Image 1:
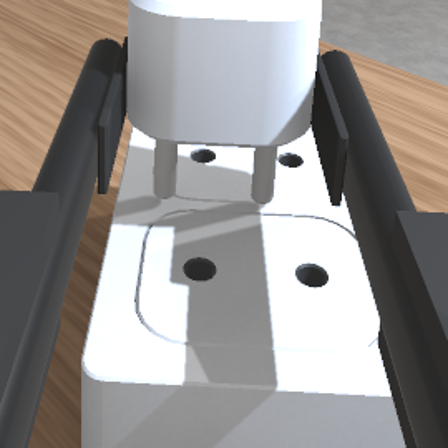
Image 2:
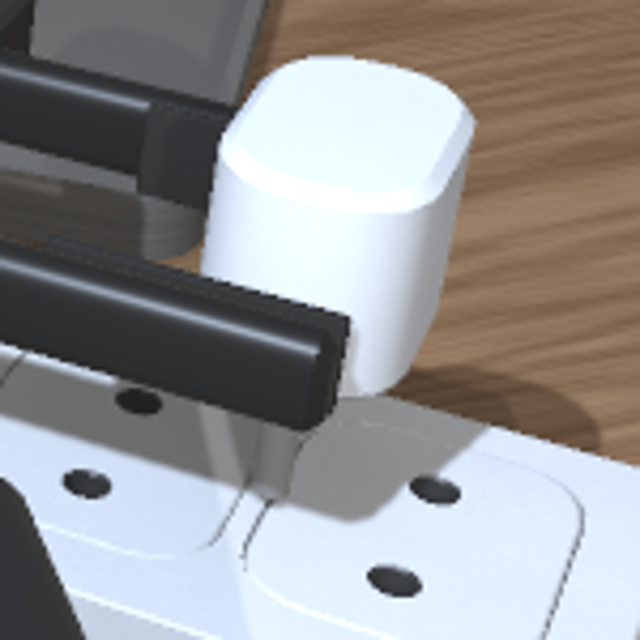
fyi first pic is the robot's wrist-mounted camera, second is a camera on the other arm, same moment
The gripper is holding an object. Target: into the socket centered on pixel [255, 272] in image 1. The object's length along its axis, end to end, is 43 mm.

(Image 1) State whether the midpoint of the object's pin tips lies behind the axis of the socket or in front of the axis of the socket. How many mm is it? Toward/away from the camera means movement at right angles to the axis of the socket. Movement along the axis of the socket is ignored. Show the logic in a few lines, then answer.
Image 1: tip at [213, 196], socket at [255, 272]
Image 2: tip at [291, 449], socket at [113, 441]
Let g be the gap along the axis, d the offset away from image 1's camera, and s the offset to the right in image 1
s ≈ -8.6 mm
In image 1 it looks 12.4 mm out along the axis: 0.76 g + 0.65 d + 0.03 s = 12.4
In image 2 it looks 19.8 mm across the axis (right is positive): 0.95 d - 0.31 s = 19.8
Solving: g = 1.2 mm, d = 18.0 mm
Answer: 18.0 mm behind
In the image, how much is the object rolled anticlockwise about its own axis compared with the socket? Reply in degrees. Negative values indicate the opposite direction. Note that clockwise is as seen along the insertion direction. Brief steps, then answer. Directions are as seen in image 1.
Across its tip, its midline runs from [153, 193] to [272, 199]
Matched to the socket, that would run from [153, 193] to [272, 199]
So it's rolled about 0°
Answer: 0
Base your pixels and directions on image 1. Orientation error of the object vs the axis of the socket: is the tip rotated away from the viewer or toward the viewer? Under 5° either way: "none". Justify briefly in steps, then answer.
If it were straight, the object would be seen about 55° from end-on
It's seen about 55° from end-on
Its rear end leans 55 - 55 = 0°
Answer: none
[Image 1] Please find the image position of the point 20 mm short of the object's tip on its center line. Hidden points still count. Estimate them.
[218, 103]
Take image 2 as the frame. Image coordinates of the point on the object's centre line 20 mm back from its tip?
[318, 302]
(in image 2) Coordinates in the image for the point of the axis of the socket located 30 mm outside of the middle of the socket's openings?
[144, 220]
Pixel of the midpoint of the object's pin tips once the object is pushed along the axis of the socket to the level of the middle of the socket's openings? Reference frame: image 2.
[290, 457]
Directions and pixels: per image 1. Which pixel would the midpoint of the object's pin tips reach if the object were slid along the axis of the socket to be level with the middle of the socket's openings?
[212, 201]
